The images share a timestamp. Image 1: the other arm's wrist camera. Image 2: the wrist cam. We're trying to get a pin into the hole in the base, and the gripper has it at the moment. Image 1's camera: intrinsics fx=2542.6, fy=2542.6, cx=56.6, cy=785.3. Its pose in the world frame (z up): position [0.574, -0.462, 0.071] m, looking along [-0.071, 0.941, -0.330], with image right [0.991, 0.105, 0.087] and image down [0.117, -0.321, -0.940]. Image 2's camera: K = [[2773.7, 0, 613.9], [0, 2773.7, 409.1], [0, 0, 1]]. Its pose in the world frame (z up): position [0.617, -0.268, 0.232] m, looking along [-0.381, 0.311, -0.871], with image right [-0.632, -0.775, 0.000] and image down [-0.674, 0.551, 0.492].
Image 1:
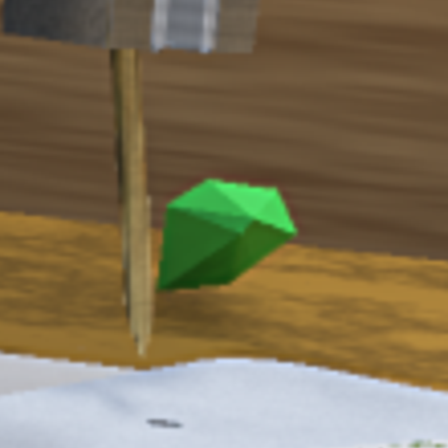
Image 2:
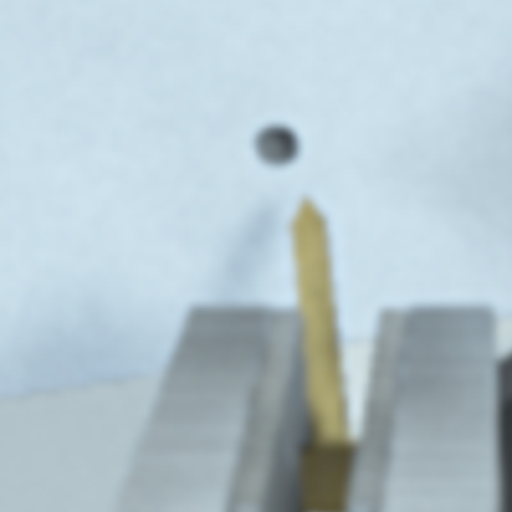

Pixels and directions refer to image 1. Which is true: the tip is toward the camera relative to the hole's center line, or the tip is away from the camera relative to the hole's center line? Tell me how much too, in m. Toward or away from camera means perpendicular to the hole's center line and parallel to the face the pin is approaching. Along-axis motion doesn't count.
toward, 0.0013 m
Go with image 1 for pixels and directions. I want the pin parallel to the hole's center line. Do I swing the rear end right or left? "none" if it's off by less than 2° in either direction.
right
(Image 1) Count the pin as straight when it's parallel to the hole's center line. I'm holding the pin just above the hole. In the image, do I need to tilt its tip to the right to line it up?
No
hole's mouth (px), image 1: (164, 423)
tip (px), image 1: (142, 356)
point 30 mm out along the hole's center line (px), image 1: (193, 144)
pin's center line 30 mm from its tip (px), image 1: (125, 72)
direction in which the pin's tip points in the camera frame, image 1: [0.07, 0.93, 0.37]
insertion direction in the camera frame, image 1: [-0.09, 0.94, 0.33]
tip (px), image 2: (306, 197)
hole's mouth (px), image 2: (277, 145)
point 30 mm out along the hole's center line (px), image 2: (235, 309)
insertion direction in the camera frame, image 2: [0.00, -0.49, 0.87]
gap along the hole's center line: 0.0073 m
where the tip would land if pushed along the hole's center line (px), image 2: (314, 161)
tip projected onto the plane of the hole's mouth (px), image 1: (136, 423)
